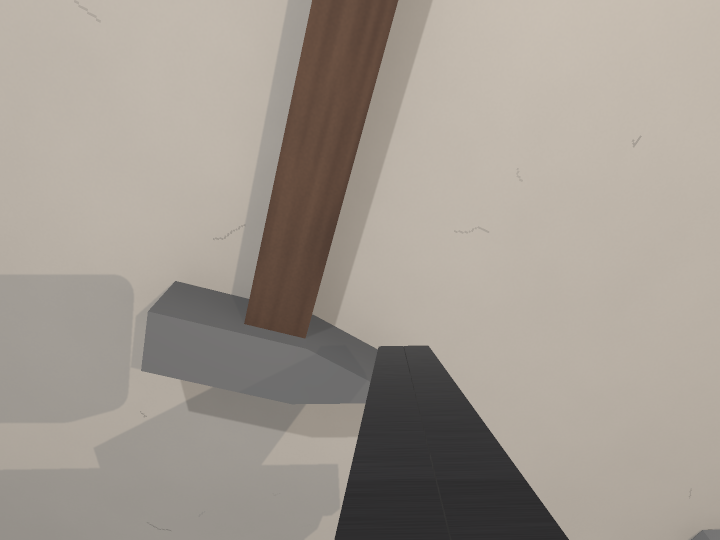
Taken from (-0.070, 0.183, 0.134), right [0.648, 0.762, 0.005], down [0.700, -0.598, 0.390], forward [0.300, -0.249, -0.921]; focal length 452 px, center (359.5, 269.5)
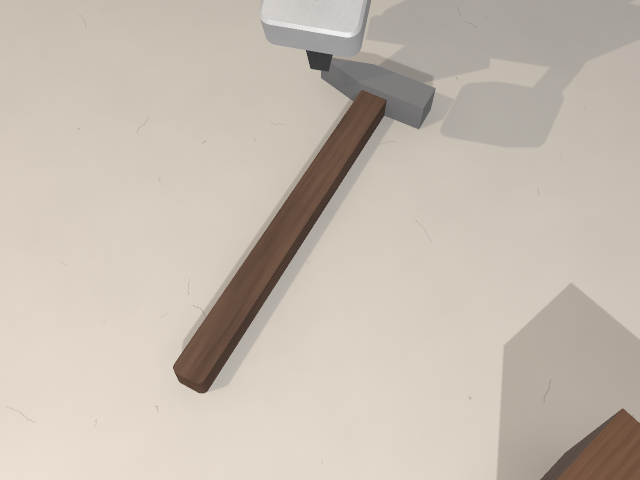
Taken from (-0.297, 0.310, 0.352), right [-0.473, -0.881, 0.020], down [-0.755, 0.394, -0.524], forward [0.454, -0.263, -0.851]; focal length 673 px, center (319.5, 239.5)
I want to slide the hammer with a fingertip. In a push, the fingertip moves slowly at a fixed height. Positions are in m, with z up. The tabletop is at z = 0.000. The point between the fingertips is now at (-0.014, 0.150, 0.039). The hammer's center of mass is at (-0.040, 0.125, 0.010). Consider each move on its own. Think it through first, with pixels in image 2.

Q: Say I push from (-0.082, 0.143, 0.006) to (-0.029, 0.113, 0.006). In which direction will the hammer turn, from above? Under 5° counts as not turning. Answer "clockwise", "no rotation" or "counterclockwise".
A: Center of mass: (370, 110)
Path: (379, 167) to (376, 98)
Looking along the push, its line passes 0.005 m right of the center of mass.
The fingertip meets that side 63° from head-on, so it slides along it, and the force ends up near the center of mass.
Answer: no rotation

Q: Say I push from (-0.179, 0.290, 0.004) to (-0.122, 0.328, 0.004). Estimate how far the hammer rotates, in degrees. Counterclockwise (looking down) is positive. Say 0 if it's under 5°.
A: Center of mass: (370, 110)
Path: (233, 400) to (128, 344)
Looking along the push, its line passes 0.215 m left of the center of mass.
Pushing on the left turns it clockwise.
Answer: -15

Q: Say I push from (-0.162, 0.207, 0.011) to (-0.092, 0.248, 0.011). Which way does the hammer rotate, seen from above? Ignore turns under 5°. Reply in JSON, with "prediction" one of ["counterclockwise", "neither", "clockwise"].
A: Center of mass: (370, 110)
Path: (356, 304) to (237, 239)
Looking along the push, its line passes 0.133 m left of the center of mass.
Pushing on the left turns it clockwise.
Answer: {"prediction": "clockwise"}

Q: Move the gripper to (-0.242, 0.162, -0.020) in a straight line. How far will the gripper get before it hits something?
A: Path of the gripper's tip: (320, 66) to (490, 408)
Height above the table: 0.039 m to -0.020 m
After 0.157 m, a finger hits the table at (429, 277).
Answer: About 0.157 m

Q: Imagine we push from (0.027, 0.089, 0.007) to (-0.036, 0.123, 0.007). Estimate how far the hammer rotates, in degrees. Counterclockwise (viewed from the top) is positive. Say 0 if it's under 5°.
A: Center of mass: (370, 110)
Path: (365, 36) to (370, 108)
The line of the push goes through the center of mass.
That leaves almost no lever to turn it.
Answer: 0

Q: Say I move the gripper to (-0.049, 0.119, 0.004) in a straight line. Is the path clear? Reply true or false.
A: Path of the gripper's tip: (320, 66) to (383, 121)
Height above the table: 0.039 m to 0.004 m
After 0.040 m, a finger hits the hammer at (366, 100).
Answer: false
